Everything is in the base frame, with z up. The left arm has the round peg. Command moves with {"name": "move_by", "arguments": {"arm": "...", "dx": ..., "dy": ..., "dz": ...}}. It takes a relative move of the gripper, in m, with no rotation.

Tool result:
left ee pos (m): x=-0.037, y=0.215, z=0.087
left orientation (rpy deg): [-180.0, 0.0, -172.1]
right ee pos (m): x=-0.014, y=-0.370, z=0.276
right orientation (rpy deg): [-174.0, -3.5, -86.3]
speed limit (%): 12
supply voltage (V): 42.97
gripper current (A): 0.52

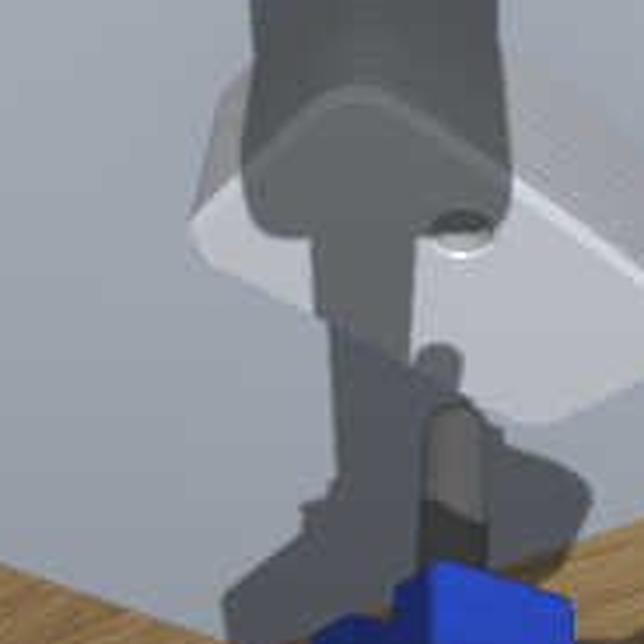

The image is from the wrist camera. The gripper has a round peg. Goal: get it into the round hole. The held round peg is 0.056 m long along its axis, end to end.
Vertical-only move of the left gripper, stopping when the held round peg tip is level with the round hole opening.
{"name": "move_by", "arguments": {"arm": "left", "dx": 0.000, "dy": 0.000, "dz": -0.029}}
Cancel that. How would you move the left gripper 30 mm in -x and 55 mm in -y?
{"name": "move_by", "arguments": {"arm": "left", "dx": -0.030, "dy": -0.055, "dz": 0.000}}
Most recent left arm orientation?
[-180.0, 0.0, -172.1]
